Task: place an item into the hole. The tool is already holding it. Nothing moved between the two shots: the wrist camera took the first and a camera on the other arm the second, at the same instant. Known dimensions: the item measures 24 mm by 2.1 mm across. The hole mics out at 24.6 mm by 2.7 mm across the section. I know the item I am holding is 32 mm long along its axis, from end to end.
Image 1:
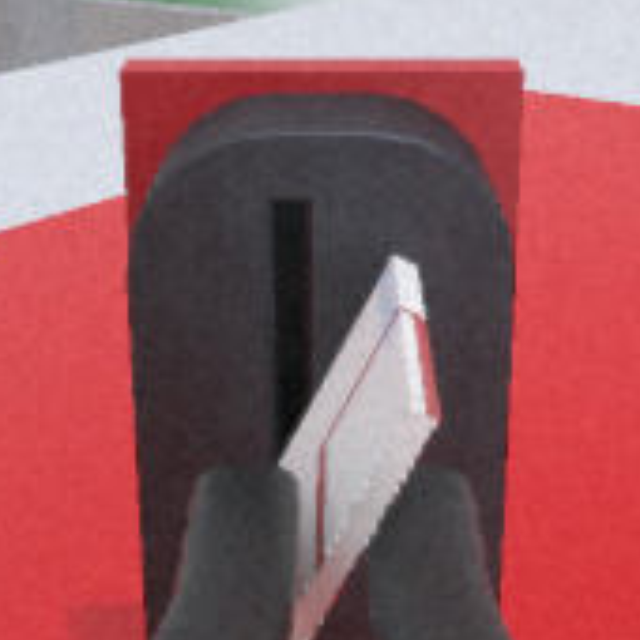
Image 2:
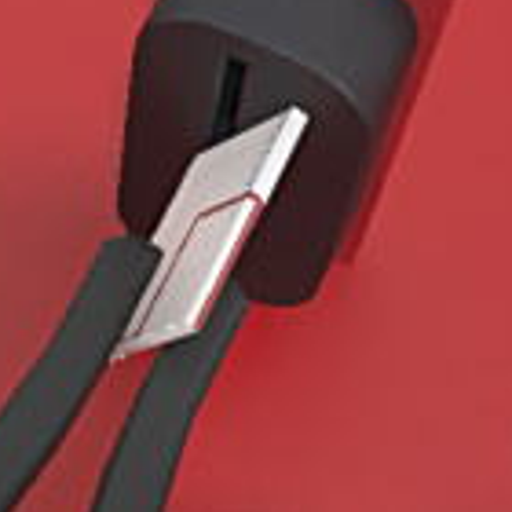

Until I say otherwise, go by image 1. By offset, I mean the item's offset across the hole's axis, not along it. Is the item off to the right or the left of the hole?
It's off to the right.

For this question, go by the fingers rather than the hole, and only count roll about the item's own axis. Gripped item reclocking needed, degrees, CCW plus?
+27°

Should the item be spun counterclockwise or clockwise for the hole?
Counterclockwise

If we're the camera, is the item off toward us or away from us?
away from us

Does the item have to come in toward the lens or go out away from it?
in
